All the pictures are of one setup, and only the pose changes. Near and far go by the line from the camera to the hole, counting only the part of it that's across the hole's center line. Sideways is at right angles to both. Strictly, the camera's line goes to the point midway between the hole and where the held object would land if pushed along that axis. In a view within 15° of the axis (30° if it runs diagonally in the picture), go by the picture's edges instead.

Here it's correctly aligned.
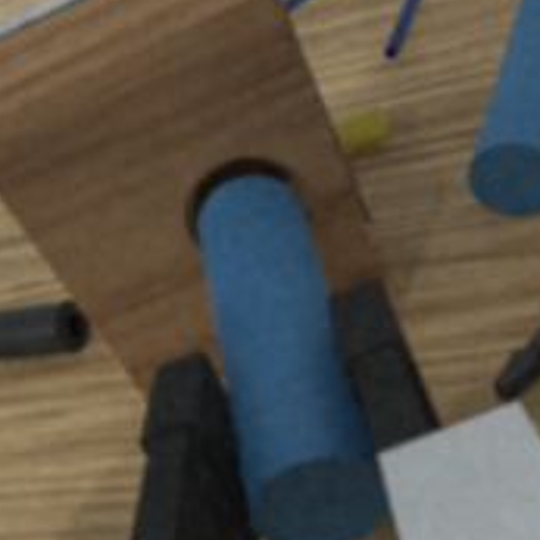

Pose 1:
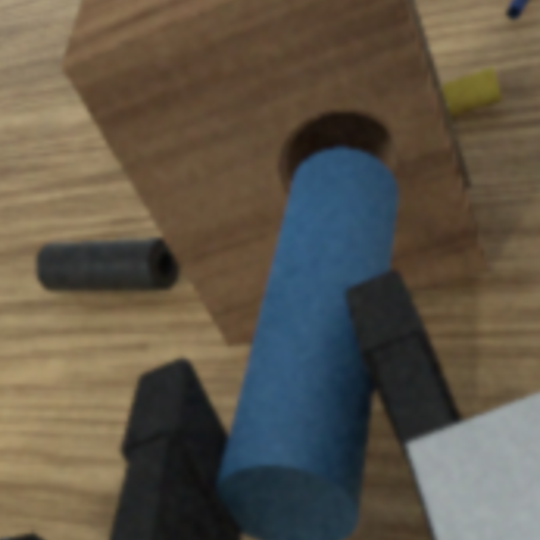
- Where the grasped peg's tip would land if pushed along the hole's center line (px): (341, 166)

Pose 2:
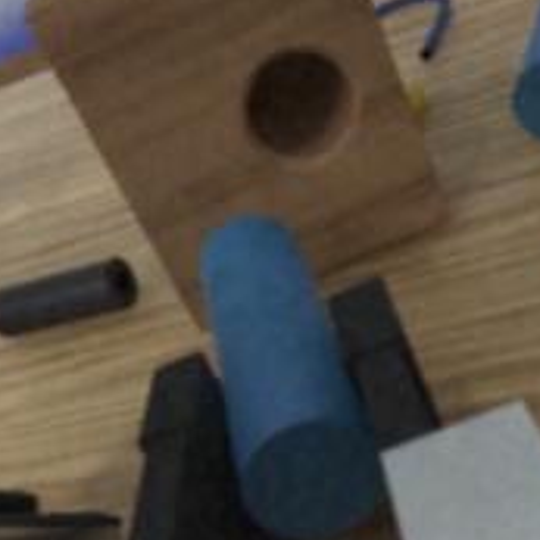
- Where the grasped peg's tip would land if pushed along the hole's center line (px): (241, 232)

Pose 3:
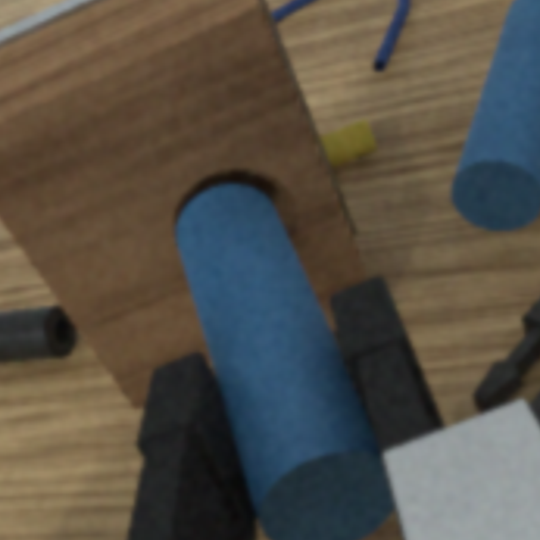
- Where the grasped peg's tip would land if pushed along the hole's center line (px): (224, 216)

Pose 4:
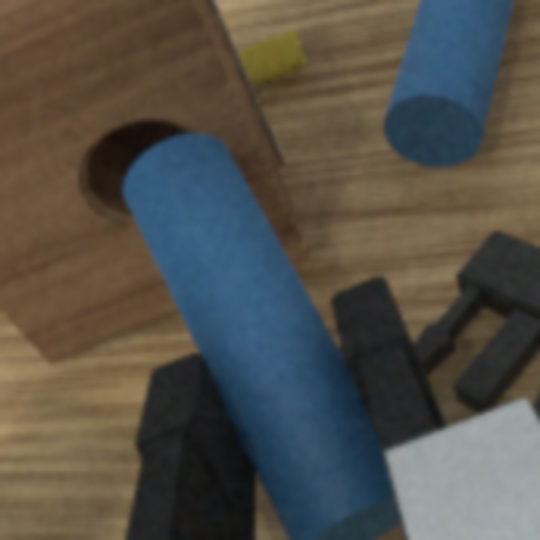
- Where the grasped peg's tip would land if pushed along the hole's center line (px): (174, 164)

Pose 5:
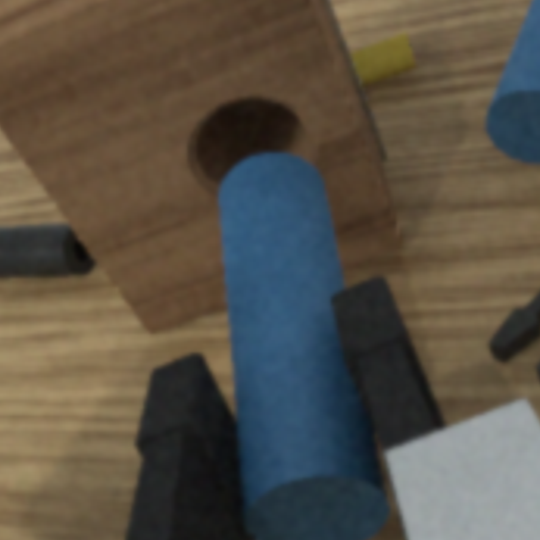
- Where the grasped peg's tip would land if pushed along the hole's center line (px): (268, 171)
